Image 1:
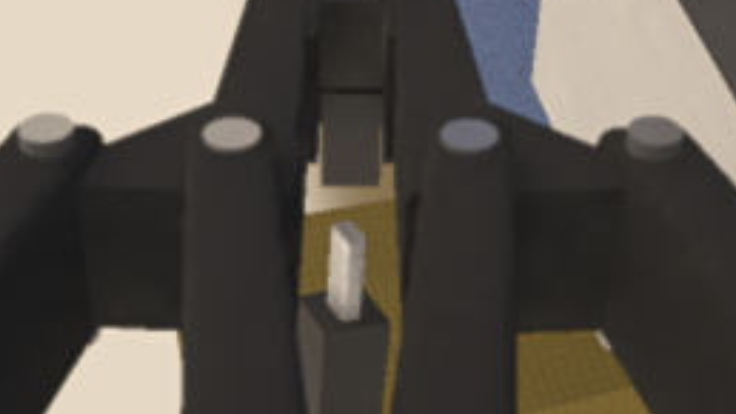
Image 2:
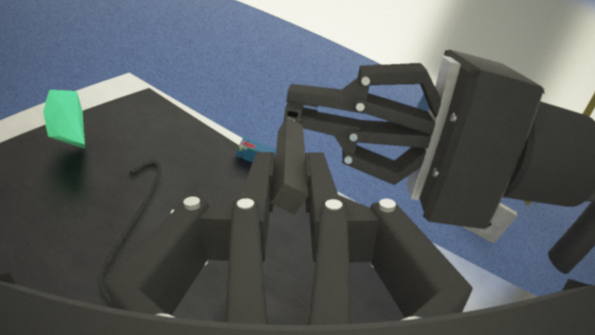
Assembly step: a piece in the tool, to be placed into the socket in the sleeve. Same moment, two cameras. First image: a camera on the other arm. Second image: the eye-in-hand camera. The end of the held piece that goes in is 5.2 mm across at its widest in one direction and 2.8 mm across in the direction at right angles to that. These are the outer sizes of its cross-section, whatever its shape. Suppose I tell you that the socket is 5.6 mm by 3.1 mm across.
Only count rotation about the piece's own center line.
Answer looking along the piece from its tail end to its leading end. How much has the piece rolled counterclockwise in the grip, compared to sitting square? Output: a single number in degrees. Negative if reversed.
-30
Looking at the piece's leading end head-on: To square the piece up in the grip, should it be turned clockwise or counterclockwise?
Clockwise
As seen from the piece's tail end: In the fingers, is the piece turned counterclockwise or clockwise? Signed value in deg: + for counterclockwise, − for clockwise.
-30
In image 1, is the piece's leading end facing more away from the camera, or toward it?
Toward
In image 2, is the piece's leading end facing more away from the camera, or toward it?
Away
